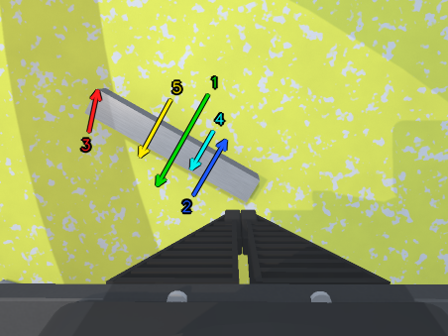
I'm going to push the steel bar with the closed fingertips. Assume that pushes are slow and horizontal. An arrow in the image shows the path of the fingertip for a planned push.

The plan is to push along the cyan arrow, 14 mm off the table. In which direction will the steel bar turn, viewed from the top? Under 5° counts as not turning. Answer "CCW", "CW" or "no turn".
CW
